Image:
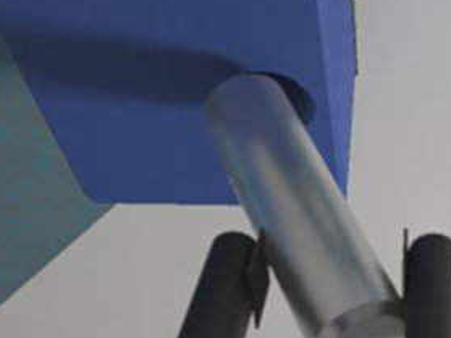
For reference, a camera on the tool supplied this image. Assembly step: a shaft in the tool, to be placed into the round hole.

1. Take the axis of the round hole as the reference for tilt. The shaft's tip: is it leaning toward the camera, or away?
away
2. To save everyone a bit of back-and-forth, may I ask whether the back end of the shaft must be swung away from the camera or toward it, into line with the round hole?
Away
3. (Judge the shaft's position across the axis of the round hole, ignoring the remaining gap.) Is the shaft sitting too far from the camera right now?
No
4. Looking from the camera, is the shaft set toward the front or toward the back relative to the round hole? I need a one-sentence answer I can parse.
It is set toward the front.
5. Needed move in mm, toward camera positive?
-6.3 mm
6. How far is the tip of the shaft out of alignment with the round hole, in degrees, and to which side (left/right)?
23 degrees, left
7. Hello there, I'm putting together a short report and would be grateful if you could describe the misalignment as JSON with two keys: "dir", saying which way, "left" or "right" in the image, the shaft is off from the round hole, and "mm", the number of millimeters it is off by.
{"dir": "left", "mm": 6.0}
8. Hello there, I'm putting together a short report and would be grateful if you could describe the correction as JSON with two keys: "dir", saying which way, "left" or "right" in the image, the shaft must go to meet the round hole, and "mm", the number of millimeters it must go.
{"dir": "right", "mm": 6.0}
